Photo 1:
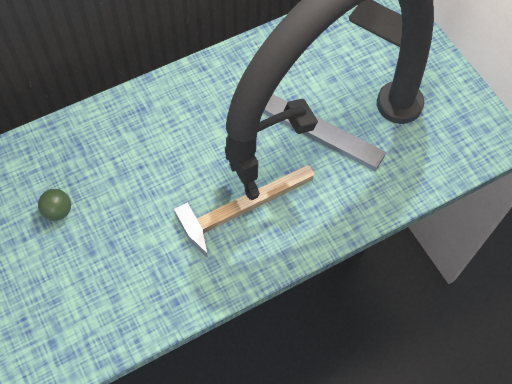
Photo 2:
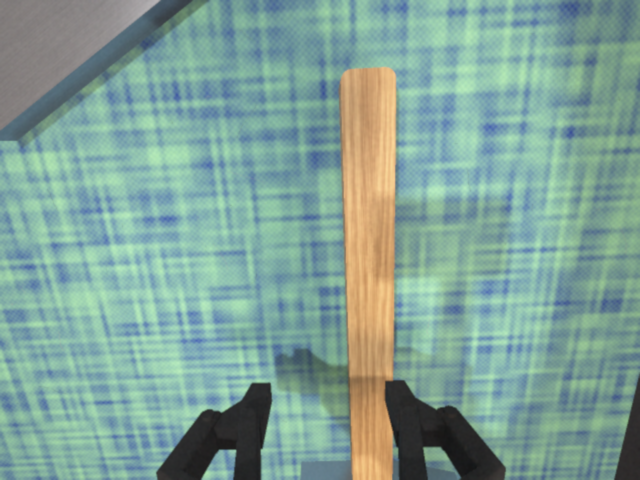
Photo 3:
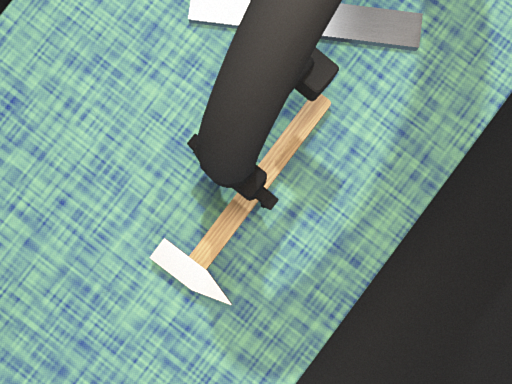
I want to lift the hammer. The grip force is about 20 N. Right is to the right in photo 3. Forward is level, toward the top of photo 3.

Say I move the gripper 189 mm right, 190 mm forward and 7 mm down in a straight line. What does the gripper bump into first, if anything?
Nothing
